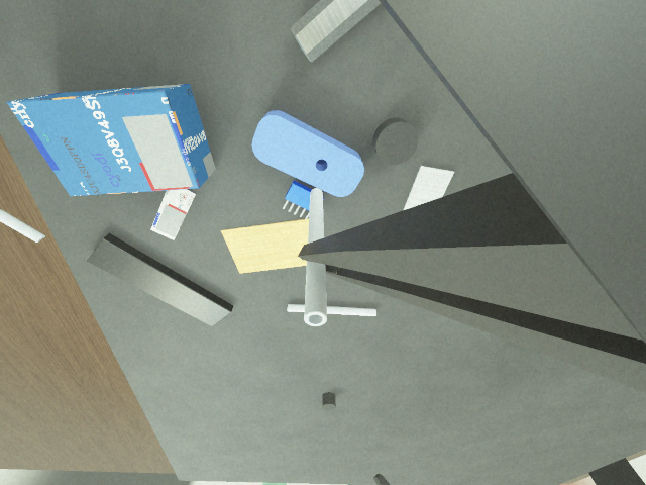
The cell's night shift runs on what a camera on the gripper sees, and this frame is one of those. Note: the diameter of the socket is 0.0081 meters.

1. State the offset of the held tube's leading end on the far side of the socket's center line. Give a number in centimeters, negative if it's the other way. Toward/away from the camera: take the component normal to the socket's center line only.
0.93
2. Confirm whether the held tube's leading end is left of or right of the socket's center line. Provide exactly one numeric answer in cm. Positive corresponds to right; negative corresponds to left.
-0.36
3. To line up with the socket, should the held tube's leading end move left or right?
right
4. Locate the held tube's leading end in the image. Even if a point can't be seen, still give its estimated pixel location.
[316, 193]
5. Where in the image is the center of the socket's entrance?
[321, 165]
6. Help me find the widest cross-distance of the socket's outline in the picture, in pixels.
12 px
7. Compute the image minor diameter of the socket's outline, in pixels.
12 px
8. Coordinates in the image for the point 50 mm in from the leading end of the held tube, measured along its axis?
[316, 240]
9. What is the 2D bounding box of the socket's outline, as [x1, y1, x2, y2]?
[315, 159, 327, 171]
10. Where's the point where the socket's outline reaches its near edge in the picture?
[321, 159]
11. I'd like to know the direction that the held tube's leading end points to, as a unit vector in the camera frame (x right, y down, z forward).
[-0.02, -0.59, 0.81]
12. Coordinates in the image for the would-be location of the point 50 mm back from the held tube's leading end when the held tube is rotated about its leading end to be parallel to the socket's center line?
[316, 240]
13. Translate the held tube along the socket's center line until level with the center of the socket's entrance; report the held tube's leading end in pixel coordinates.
[316, 178]
